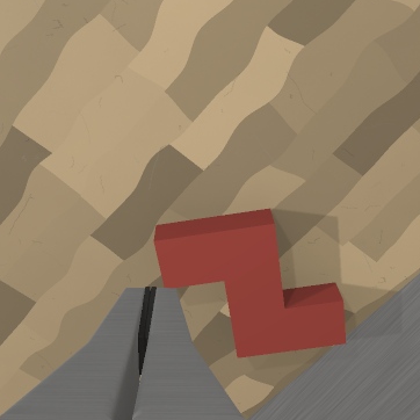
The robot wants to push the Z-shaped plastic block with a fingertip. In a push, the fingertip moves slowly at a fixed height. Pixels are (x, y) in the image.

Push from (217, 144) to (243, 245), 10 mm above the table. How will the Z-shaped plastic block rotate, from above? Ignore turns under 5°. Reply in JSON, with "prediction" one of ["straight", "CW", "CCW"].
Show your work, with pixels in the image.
In the image, it goes mostly down.
The center of mass is at (253, 285).
The push's line passes through the center of mass.
Pushing down, through the center of mass, slides it with almost no turn.
Answer: {"prediction": "straight"}
